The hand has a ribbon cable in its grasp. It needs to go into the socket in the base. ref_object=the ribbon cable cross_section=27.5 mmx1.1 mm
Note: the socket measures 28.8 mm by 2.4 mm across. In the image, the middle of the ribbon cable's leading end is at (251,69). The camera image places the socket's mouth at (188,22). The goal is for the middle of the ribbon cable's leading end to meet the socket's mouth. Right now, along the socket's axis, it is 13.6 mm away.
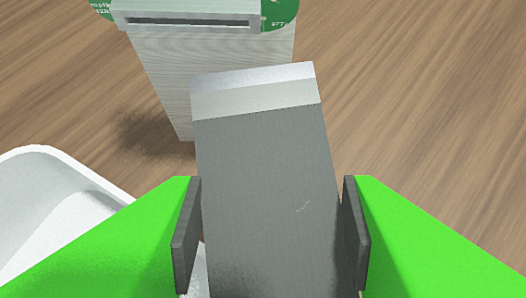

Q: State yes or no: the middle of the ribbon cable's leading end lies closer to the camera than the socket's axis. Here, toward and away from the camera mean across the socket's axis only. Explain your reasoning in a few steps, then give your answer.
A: Tip at (251,69), socket at (188,22)
Gap along the axis ≈ 13.6 mm
Pushed straight in, it lands at (253,20)
Its miss has a component of 9.9 px closer to the camera
Scale that way ≈ 2.53 px/mm
Offset = 9.9 / 2.53 = 3.9 mm
Answer: Yes
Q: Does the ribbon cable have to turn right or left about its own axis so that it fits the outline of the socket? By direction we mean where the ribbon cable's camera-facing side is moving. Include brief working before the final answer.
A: Across its tip, its midline runs from (188,77) to (311,61)
Matched to the socket, that would run from (189,77) to (311,61)
So it's rolled about 2° right
Answer: Left
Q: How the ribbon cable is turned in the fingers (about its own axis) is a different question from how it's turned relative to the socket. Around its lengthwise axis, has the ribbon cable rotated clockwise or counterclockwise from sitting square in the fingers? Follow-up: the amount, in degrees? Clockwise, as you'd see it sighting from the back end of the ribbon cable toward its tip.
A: 3° clockwise
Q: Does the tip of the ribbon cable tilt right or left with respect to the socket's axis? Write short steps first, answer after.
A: Tip at (251,69)
30 mm back along its center line: (272,208)
If it were straight, that would be at (245,207)
The difference has a component of 29.9 px right
At about 5.16 px/mm, that's 29.9 / 5.16 = 5.8 mm
Its back end leans asin(5.8 / 30) = 11° that way, so its tip points left
Answer: Left
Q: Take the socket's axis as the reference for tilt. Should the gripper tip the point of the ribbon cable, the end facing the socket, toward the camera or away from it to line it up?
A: Away from it
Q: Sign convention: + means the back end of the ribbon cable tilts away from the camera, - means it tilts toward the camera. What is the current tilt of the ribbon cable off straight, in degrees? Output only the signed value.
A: +9
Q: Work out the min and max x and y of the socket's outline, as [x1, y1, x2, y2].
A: [124, 17, 249, 27]
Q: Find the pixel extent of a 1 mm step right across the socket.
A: 4.3
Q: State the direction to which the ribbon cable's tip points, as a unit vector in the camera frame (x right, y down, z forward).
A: [-0.18, -0.93, 0.32]
